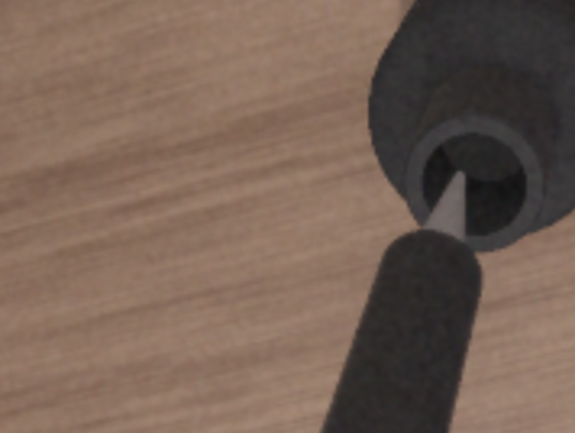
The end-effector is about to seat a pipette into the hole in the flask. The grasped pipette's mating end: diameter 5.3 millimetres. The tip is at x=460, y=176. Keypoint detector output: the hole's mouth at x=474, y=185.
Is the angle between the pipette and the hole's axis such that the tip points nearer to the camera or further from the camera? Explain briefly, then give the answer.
If it were straight, the pipette would be seen about 18° from end-on
It's seen about 26° from end-on
Its rear end leans 26 - 18 = 8° further from the camera, so its tip points nearer to the camera
=> nearer
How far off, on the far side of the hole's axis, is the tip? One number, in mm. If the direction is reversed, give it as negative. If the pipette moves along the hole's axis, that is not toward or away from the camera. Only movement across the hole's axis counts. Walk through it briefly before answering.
Tip at x=460, y=176, hole at x=474, y=185
Gap along the axis ≈ 3.4 mm
Pushed straight in, it lands at x=463, y=166
Its miss has a component of 15.0 px nearer to the camera
Scale that way ≈ 9.92 px/mm
Offset = 15.0 / 9.92 = 1.5 mm
=> -1.5
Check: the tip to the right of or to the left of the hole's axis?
left
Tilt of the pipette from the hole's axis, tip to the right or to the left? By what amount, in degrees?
0 deg
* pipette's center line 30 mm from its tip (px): x=412, y=341
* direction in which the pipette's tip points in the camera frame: [0.08, -0.61, 0.79]
